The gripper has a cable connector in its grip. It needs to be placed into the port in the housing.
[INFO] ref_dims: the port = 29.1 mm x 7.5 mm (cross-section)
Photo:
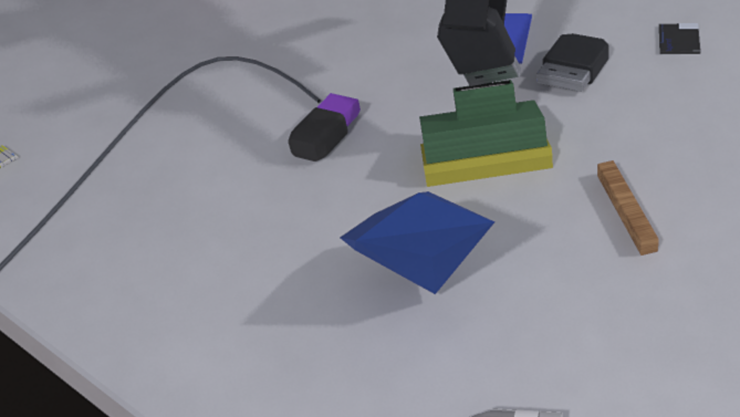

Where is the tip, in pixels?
[495, 76]
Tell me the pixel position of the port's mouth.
[482, 85]
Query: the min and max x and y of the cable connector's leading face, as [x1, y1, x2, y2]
[469, 66, 521, 87]
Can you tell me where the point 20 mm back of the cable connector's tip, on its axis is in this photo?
[481, 50]
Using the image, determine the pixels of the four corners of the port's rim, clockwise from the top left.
[454, 88], [509, 80], [511, 83], [455, 91]
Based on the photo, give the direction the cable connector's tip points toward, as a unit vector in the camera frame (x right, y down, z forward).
[0.34, 0.49, 0.81]
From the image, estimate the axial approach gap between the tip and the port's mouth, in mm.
4 mm
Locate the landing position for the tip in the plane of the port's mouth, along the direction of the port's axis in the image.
[495, 83]
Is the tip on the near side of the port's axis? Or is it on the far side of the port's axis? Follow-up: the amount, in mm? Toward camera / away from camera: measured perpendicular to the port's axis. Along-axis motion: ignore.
Unclear from this view: probably between 5 mm to the near side and 5 mm to the far side. I'd look again from closer, or from another side.
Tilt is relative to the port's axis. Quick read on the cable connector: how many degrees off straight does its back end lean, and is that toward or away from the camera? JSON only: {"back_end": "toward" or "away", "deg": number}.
{"back_end": "toward", "deg": 31}
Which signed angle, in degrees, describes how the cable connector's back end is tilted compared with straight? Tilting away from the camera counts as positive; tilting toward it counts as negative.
-31°
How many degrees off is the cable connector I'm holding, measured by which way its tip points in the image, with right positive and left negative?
16°
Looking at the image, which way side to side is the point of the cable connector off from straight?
Right
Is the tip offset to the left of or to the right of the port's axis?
right
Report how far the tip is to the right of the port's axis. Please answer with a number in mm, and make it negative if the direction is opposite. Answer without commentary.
7
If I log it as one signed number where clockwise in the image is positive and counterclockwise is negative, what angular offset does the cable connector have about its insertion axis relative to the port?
19°
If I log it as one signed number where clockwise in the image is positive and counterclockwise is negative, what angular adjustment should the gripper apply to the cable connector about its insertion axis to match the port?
-19°
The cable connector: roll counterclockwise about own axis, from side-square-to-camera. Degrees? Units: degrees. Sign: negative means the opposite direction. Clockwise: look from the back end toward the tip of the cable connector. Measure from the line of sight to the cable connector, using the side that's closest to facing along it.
-25
